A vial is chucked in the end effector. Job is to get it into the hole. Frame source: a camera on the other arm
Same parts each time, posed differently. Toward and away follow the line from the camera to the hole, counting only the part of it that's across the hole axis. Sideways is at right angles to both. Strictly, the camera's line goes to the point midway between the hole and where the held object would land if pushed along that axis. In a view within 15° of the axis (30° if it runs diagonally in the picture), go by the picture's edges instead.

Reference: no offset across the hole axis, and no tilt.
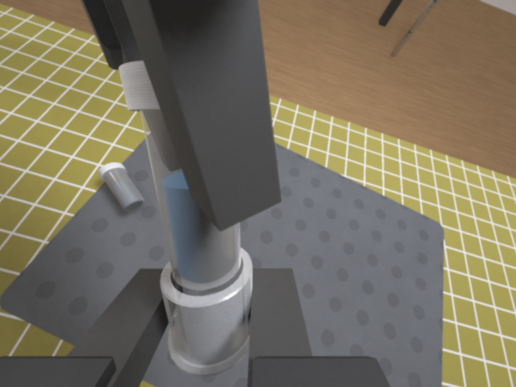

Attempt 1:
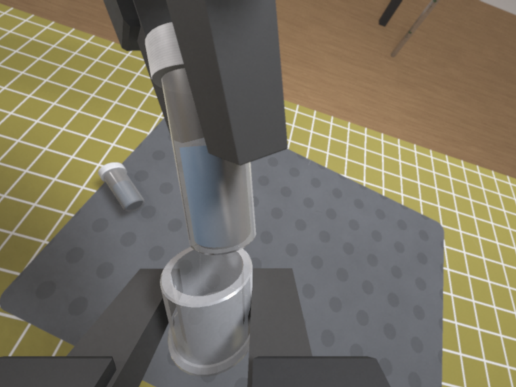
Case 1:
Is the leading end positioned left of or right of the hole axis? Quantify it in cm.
right, 0.49 cm
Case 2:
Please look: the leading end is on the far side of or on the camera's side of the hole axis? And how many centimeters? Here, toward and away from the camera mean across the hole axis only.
far side, 0.18 cm
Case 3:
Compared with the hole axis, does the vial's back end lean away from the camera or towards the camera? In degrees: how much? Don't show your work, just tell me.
away, 8°
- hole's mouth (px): (208, 266)
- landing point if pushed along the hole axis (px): (225, 259)

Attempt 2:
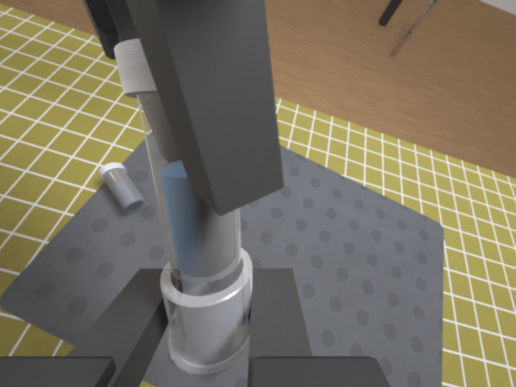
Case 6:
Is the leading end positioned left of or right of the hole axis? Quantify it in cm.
0.00 cm
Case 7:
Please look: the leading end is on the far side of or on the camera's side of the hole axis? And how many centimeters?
camera's side, 0.05 cm
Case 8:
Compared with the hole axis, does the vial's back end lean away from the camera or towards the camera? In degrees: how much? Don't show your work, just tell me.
0°
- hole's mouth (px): (208, 266)
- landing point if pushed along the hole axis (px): (208, 267)

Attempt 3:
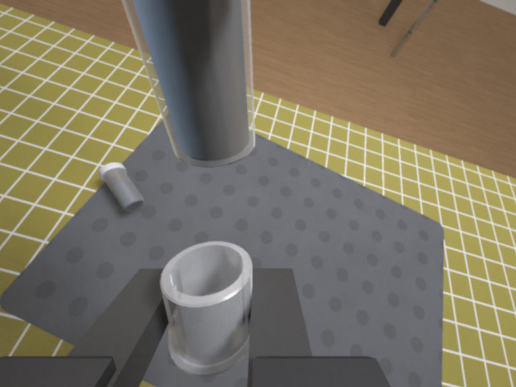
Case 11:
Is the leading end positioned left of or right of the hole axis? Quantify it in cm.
right, 0.47 cm
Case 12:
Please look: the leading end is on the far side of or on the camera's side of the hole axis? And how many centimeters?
far side, 0.18 cm
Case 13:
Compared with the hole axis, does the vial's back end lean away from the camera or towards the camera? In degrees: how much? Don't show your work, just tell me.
towards, 19°
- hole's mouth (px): (208, 266)
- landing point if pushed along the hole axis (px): (224, 259)

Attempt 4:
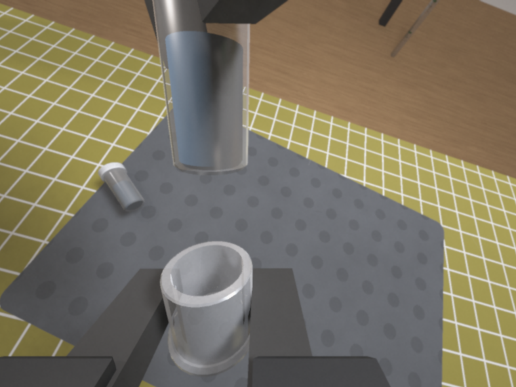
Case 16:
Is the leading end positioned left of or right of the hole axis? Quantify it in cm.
right, 0.35 cm
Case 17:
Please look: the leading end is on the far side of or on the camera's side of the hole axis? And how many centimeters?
far side, 0.51 cm
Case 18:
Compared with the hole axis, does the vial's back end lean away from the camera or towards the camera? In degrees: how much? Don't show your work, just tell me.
towards, 1°
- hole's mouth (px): (208, 266)
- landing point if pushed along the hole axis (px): (219, 252)

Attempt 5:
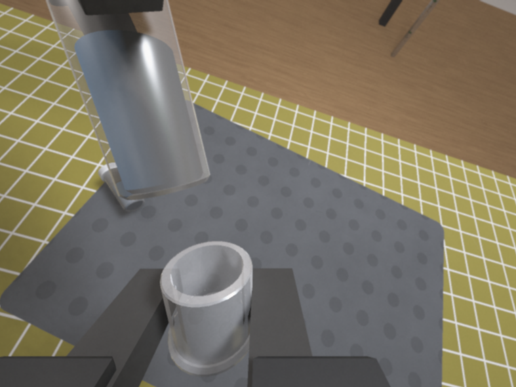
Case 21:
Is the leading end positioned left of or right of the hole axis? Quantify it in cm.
left, 0.63 cm
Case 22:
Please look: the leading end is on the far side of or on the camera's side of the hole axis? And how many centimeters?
camera's side, 0.11 cm
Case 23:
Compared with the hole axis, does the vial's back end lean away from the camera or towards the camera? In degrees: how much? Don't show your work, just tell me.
away, 10°
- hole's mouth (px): (208, 266)
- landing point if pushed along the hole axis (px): (184, 275)

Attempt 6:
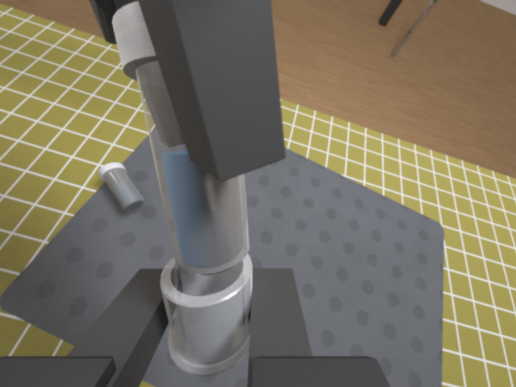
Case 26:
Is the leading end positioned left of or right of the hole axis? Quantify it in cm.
right, 0.18 cm
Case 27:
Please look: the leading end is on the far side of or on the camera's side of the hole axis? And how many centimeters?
camera's side, 0.31 cm
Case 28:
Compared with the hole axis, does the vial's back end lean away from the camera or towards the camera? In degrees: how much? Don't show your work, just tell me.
away, 5°
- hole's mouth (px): (208, 266)
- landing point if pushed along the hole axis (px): (215, 273)

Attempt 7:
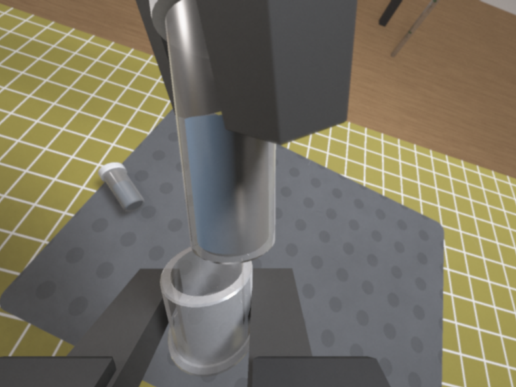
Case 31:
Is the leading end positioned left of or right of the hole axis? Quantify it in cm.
right, 0.67 cm
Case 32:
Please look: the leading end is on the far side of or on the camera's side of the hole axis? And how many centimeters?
camera's side, 0.85 cm
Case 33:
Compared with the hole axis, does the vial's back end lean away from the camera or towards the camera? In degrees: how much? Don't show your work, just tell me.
away, 7°
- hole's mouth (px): (208, 266)
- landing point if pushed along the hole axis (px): (236, 285)
